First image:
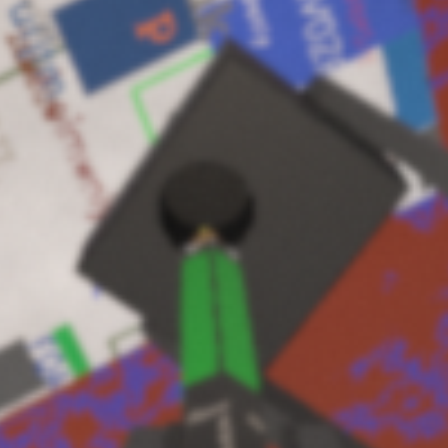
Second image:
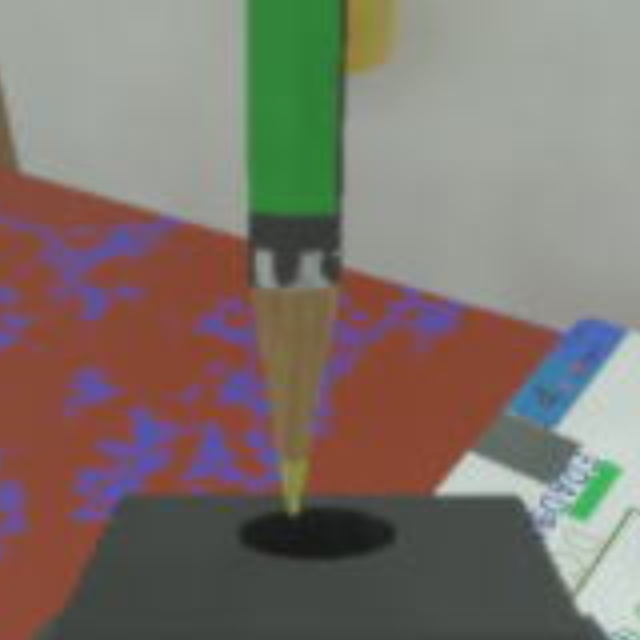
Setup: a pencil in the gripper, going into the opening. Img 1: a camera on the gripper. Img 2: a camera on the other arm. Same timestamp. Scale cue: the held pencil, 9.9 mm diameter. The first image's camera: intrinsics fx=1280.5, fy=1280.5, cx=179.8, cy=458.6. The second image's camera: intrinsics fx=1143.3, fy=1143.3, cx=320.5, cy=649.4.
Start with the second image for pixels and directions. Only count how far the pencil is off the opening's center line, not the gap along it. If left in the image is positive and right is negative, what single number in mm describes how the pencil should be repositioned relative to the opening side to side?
-2.4 mm
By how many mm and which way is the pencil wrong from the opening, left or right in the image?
2.4 mm left
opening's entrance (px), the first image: (206, 211)
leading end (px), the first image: (206, 231)
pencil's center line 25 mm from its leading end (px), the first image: (209, 271)
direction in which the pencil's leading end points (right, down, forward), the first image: [0.00, -0.41, 0.91]
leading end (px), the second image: (292, 511)
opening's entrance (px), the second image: (316, 530)
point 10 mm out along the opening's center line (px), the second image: (316, 437)
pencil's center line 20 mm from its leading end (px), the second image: (294, 313)
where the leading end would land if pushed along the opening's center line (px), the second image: (292, 536)
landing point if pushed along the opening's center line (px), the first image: (206, 227)
